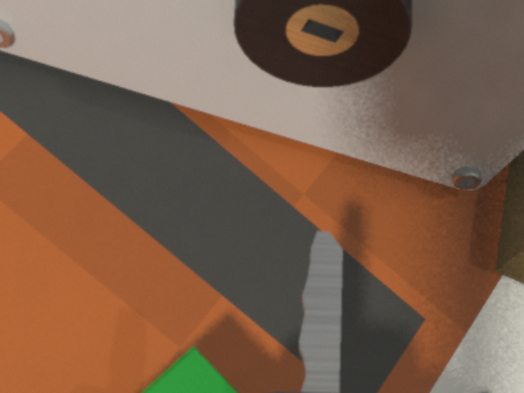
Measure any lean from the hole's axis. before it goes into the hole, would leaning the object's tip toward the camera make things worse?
yes
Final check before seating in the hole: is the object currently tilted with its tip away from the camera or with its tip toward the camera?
It is tilted with its tip 2° toward the camera.
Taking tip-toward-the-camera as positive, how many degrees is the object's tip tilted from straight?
2 degrees
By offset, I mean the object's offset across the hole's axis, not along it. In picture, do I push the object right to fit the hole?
No
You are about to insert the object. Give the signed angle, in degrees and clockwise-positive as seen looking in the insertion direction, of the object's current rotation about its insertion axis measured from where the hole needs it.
-25°
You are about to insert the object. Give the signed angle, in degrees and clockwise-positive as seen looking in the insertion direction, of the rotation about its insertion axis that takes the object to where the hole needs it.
+25°
